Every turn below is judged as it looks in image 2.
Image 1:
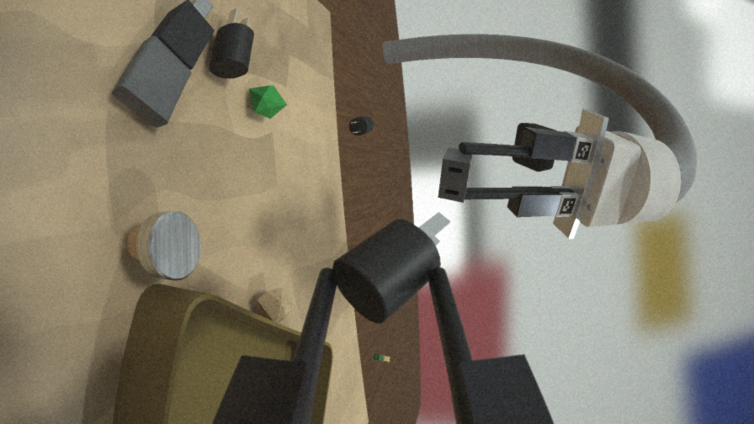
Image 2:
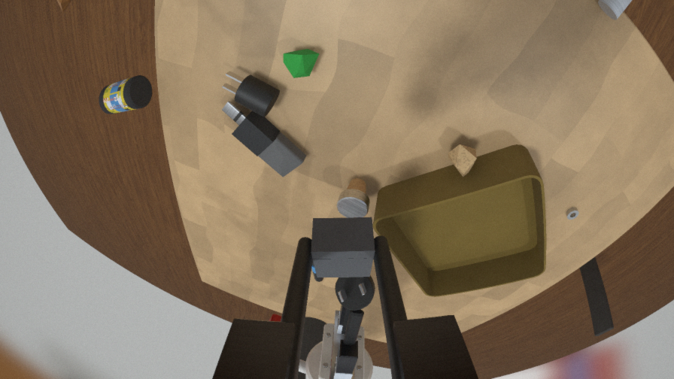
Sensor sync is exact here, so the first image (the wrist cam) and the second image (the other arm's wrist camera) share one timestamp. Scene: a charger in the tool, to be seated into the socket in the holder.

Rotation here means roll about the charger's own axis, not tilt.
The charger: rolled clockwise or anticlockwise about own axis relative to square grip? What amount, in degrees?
anticlockwise, 15°
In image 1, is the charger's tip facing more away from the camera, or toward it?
away
